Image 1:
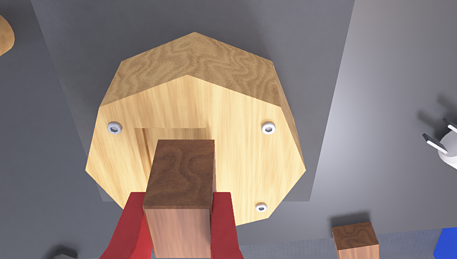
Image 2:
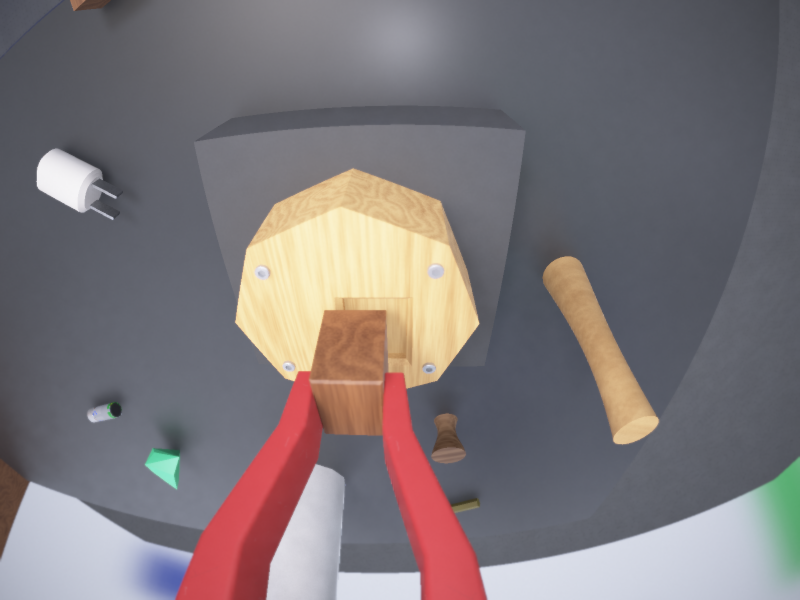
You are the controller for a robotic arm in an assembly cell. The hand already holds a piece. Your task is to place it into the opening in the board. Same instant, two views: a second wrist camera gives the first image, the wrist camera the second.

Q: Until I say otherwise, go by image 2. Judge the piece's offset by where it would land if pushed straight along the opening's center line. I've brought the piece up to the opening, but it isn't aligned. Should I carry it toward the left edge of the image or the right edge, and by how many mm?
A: The right edge, 5.4 mm

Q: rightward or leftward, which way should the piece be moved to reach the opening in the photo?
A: rightward

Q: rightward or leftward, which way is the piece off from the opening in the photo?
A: leftward
